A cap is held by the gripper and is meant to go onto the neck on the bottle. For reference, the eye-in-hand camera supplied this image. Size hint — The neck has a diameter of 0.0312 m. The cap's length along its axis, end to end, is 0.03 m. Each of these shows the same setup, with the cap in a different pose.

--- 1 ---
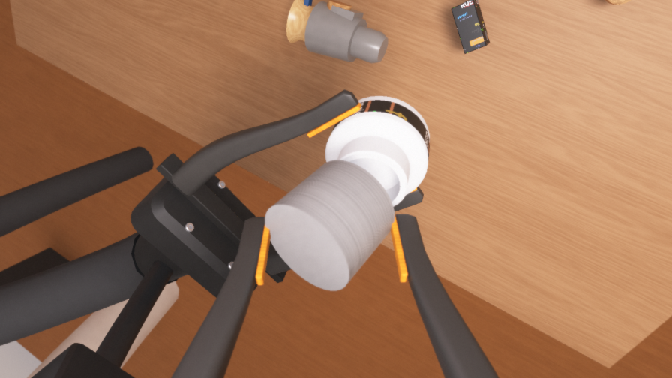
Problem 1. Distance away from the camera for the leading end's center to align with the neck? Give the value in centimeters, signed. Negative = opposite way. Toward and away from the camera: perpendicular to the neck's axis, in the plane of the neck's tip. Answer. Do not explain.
-0.23

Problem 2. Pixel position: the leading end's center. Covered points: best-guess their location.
[353, 200]

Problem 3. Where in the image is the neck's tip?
[368, 184]

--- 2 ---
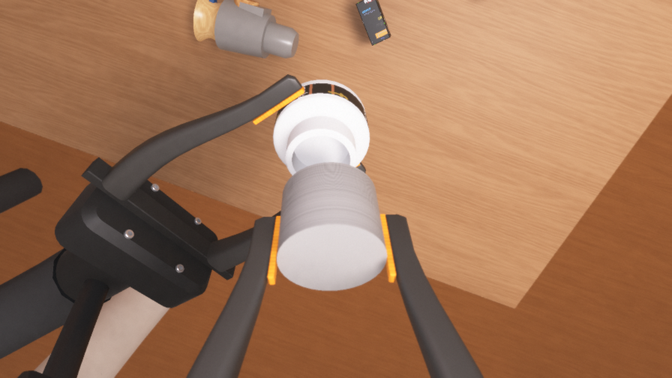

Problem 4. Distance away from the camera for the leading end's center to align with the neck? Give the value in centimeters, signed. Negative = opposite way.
-0.26

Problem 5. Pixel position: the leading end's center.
[329, 197]

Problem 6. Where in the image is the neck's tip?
[321, 161]

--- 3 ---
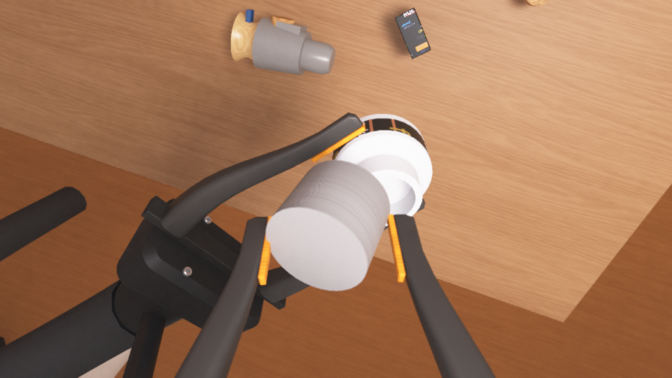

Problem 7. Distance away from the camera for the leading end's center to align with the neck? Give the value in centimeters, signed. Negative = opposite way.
0.82

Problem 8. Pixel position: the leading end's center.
[344, 200]

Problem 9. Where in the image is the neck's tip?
[385, 200]

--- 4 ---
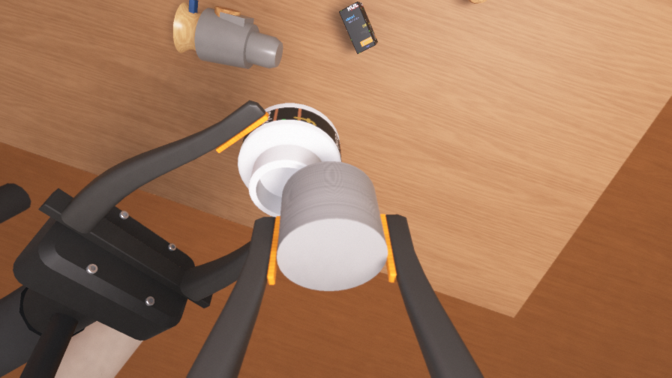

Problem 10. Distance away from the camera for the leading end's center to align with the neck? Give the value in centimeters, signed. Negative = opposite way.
0.15

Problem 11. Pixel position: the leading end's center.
[328, 198]

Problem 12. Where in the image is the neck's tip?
[287, 192]

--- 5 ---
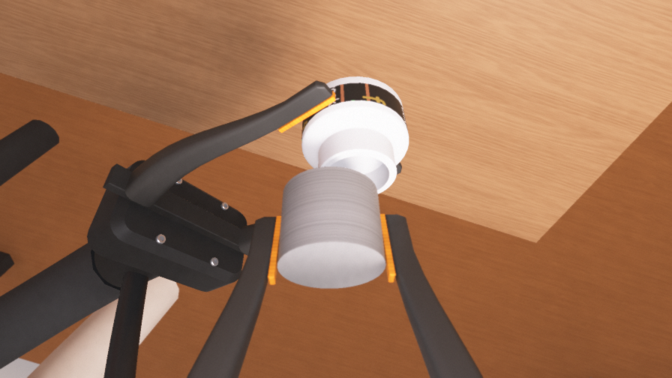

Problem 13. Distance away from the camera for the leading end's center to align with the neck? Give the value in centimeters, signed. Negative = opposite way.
-0.20

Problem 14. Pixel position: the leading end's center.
[330, 196]

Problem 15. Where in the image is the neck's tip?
[357, 177]

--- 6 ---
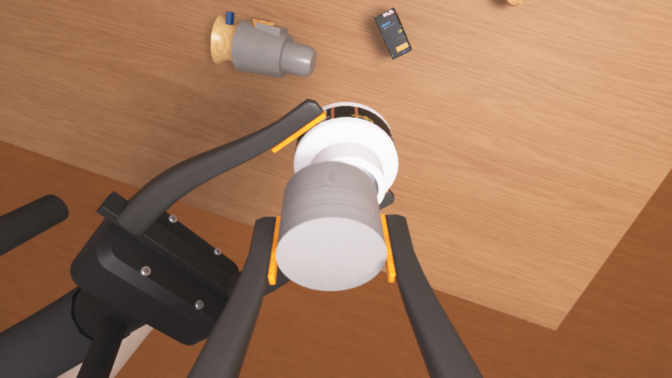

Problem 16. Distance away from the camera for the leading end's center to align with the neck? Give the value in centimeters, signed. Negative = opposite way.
-0.19

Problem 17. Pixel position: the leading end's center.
[330, 198]

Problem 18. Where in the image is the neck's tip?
[346, 190]
